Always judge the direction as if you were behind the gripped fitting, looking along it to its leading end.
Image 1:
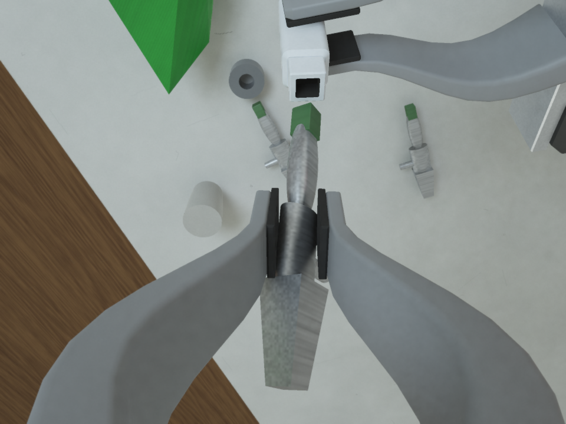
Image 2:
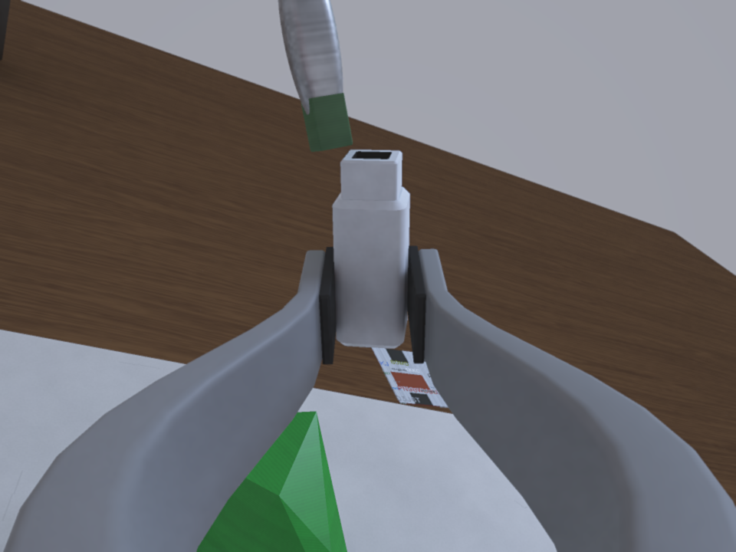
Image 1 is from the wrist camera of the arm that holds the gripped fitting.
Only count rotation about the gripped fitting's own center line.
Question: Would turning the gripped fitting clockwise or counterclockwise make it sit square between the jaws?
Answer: Clockwise
